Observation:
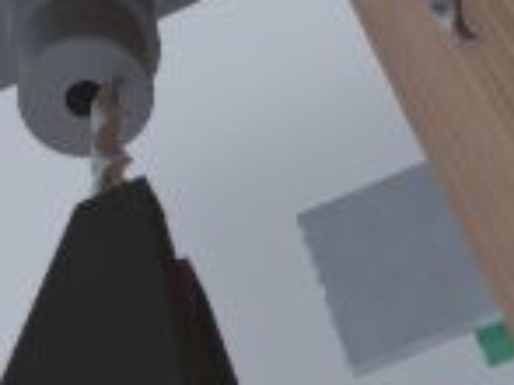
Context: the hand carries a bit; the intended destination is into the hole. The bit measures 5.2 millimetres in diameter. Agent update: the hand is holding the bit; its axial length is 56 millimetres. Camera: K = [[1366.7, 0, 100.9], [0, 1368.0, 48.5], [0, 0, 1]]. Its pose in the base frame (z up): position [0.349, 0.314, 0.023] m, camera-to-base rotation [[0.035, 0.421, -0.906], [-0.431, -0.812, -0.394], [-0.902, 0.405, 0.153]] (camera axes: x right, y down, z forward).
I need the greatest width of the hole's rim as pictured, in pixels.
42 px
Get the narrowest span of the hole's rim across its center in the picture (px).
37 px
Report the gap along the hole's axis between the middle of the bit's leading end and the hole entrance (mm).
0.3 mm
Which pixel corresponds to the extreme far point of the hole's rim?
(87, 117)
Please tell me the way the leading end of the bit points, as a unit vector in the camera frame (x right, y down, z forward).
[0.00, -0.35, 0.94]
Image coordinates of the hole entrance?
(85, 99)
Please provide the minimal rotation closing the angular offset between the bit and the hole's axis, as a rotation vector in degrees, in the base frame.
[0, 0, -5]
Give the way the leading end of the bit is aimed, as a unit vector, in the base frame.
[-1.00, -0.09, 0.00]
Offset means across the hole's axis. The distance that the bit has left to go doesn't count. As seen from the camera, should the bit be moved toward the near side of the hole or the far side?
far
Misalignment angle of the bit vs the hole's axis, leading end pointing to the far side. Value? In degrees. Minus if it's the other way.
5
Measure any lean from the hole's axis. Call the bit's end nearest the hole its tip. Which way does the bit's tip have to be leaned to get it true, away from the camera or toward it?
Toward
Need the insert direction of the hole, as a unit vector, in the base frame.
[-1.00, 0.00, 0.00]
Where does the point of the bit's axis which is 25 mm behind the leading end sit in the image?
(111, 169)
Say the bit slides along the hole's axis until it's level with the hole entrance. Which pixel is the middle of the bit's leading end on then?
(110, 88)
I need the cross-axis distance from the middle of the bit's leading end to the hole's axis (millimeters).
3.6 mm
